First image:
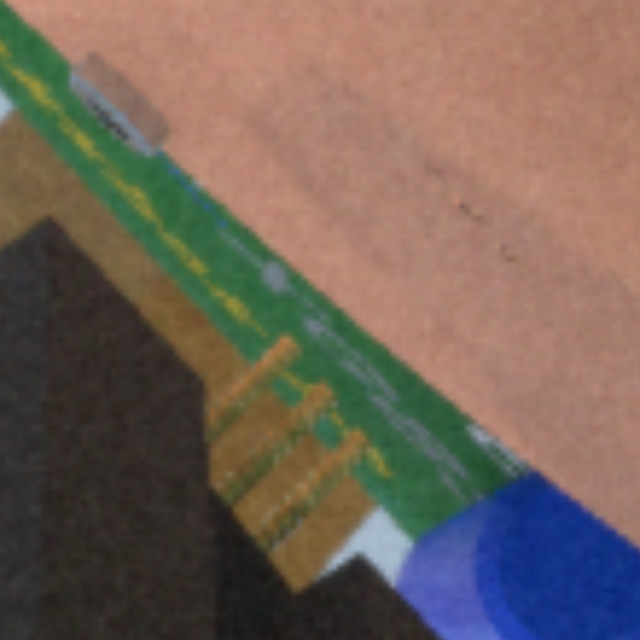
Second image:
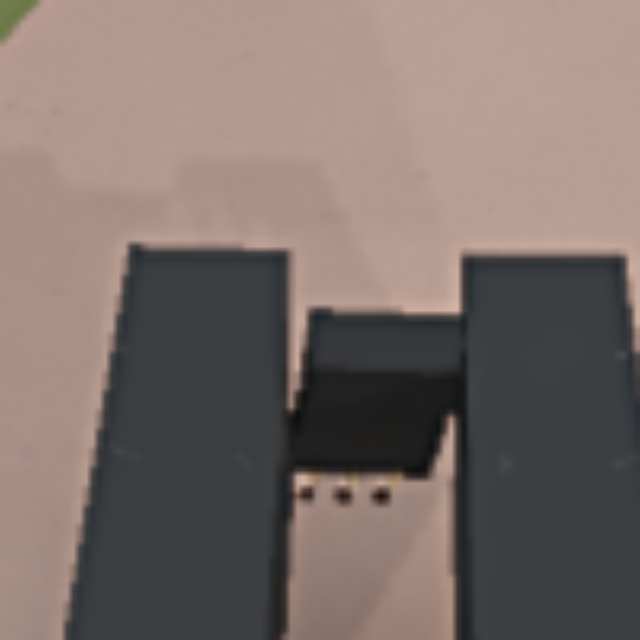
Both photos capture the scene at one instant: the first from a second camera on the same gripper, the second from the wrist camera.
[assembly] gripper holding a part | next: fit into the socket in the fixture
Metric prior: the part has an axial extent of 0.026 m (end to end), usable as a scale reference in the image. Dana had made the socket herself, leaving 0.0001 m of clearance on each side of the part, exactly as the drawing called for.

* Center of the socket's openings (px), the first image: [470, 212]
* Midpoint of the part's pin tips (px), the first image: [329, 391]
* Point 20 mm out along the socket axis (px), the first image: [135, 598]
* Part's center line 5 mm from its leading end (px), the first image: [238, 483]
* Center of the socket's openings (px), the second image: [344, 494]
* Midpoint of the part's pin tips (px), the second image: [353, 480]
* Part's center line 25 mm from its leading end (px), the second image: [386, 344]
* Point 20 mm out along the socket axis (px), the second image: [342, 396]
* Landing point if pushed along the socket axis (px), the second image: [353, 521]
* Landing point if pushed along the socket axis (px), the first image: [484, 212]

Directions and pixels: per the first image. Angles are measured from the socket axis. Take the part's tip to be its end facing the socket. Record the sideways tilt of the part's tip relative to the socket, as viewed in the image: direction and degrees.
Right, 4°

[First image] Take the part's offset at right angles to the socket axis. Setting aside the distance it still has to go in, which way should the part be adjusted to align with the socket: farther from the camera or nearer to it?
Farther

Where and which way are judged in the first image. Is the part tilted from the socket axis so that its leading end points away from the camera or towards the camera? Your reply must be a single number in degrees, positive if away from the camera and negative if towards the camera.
2
